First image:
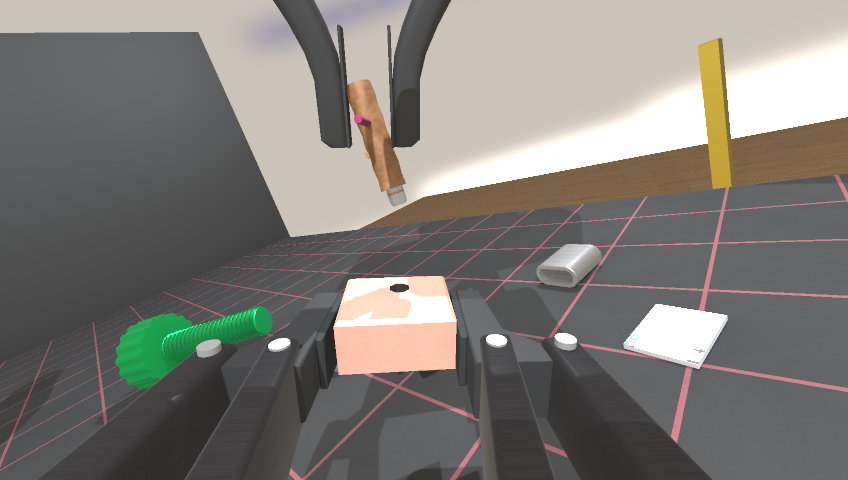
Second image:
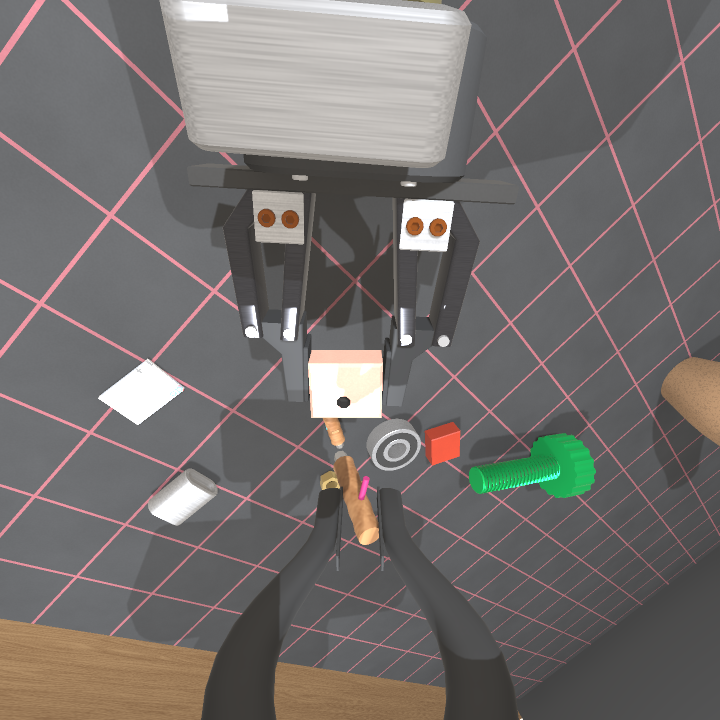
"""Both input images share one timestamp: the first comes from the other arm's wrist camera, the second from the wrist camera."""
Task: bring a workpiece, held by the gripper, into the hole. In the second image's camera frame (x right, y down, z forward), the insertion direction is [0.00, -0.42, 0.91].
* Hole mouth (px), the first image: x=399, y=287
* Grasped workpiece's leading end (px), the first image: x=399, y=204
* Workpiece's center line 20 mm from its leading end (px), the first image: x=377, y=140
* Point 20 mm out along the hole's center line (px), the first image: x=397, y=225
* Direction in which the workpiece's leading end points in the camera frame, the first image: [0.32, 0.93, 0.18]
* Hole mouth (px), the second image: x=343, y=402
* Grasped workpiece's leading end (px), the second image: x=339, y=454
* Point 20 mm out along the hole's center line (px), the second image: x=341, y=428
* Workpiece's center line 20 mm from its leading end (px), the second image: x=354, y=495
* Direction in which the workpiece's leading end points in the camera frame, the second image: [-0.31, -0.53, 0.79]
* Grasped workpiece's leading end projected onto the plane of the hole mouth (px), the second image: x=342, y=420
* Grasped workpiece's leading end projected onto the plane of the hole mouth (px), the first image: x=401, y=274

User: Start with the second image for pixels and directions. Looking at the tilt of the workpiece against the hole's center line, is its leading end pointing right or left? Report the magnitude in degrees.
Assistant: 19° left

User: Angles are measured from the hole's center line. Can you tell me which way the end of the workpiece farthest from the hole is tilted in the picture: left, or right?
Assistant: Right

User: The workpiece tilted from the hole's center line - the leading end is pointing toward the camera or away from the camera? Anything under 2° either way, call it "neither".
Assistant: Toward

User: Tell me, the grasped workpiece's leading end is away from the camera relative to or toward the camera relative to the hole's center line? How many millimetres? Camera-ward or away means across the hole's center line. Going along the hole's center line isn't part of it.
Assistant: 9.6 mm away

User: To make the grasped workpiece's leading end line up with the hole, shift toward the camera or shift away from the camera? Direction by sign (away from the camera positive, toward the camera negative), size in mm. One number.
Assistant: -9.6
